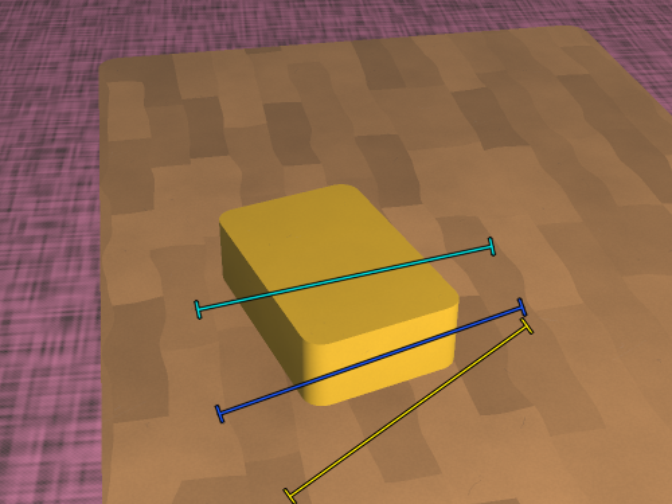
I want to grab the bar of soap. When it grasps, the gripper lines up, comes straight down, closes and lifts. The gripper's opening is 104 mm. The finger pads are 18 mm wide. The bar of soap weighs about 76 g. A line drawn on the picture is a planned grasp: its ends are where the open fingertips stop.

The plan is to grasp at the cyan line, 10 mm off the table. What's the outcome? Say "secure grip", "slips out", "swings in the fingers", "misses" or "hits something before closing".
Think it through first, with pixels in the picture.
Open fingertips: [197, 309] and [491, 246]
Way in: clear.
The fingers overlap it by 13 mm from their tips.
Width at the pads: 51 mm
Once gripped, the pads press on it head-on.
Weight: about 76 g
Center of mass: [332, 285], 4 mm horizontally from the middle of where it's gripped
The pads can hold that.
Answer: secure grip
